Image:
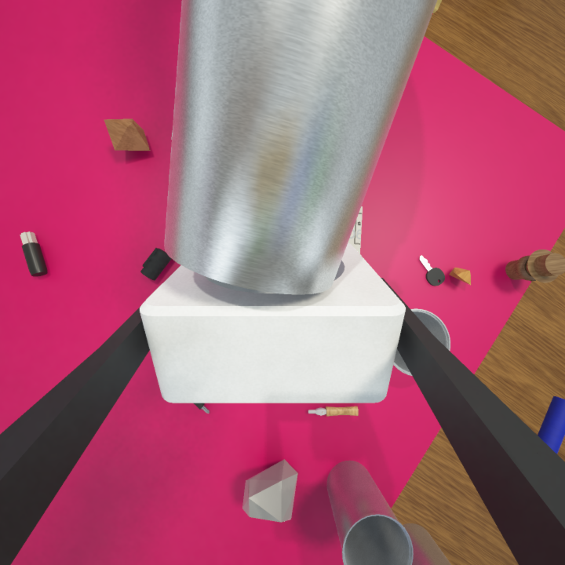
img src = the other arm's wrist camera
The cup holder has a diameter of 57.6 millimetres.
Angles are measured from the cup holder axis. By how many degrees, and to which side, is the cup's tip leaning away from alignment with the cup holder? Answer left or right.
15 degrees, left

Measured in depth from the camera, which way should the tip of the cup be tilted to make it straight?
Away from the camera

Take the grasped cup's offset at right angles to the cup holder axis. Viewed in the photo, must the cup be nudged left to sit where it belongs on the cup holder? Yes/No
No

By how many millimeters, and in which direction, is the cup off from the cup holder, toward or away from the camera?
18.4 mm toward the camera

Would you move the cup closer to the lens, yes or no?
No
